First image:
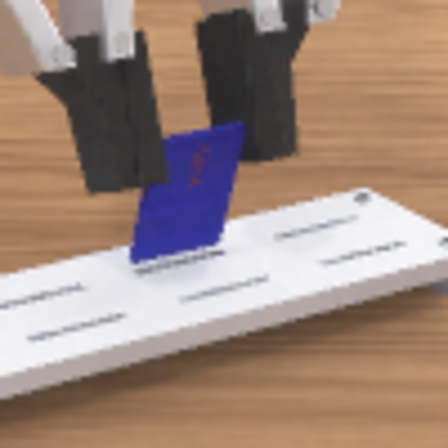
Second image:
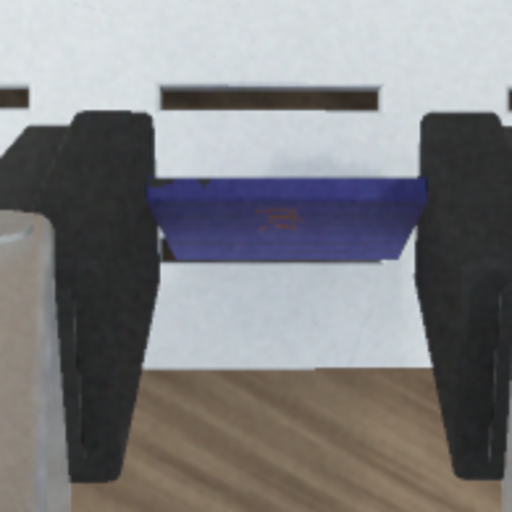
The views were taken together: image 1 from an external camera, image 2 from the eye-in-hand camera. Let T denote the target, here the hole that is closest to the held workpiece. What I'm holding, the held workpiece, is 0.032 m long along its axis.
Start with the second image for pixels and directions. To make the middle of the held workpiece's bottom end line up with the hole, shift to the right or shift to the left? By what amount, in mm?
Left, 2 mm
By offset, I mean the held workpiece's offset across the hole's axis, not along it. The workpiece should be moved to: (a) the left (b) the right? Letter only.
a
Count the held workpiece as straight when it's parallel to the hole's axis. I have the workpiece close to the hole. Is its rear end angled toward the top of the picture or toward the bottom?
Top
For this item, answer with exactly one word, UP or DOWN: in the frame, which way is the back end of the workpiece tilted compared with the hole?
UP
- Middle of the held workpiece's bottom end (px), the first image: (174, 252)
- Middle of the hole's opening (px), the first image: (180, 261)
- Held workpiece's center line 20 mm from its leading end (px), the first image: (190, 178)
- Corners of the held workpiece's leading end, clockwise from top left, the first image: (128, 259), (215, 240), (220, 244), (133, 264)
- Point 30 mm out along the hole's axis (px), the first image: (187, 138)
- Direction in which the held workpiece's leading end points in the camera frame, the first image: [-0.09, 0.81, 0.58]
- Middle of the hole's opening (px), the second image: (271, 250)
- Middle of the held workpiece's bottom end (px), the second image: (287, 250)
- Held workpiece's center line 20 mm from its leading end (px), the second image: (287, 215)
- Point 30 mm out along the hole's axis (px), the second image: (272, 259)
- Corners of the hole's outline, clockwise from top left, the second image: (159, 238), (382, 238), (382, 262), (159, 262)
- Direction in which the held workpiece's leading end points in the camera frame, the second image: [-0.03, 0.18, 0.98]
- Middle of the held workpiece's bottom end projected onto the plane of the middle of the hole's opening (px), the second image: (287, 250)
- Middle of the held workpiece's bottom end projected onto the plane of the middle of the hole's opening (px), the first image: (174, 262)
